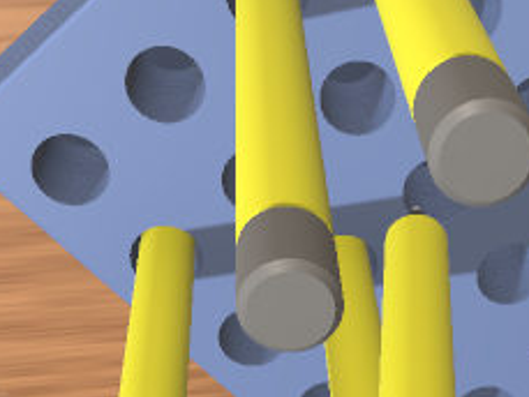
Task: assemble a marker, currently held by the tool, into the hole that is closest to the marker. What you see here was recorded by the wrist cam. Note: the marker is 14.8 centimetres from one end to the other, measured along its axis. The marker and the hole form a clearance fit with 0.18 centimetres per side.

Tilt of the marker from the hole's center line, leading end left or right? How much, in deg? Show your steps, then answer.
Leading end at [416, 209]
50 mm back along its center line: [417, 345]
If it were straight, that would be at [453, 343]
The difference has a component of 35.6 px left
At about 6.16 px/mm, that's 35.6 / 6.16 = 5.8 mm
Its tail end leans asin(5.8 / 50) = 7° that way, so its leading end points right
Final answer: 7 deg right
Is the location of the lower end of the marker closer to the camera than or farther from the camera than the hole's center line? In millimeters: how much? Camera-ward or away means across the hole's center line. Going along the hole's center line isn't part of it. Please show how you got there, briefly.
Leading end at [416, 209], hole at [438, 191]
Gap along the axis ≈ 17.6 mm
Pushed straight in, it lands at [405, 172]
Its miss has a component of 28.3 px closer to the camera
Scale that way ≈ 4.41 px/mm
Offset = 28.3 / 4.41 = 6.4 mm
Final answer: 6.4 mm closer
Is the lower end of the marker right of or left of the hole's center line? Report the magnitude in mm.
5.4 mm left
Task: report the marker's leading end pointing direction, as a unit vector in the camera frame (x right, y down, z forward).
[0.00, -0.60, 0.80]
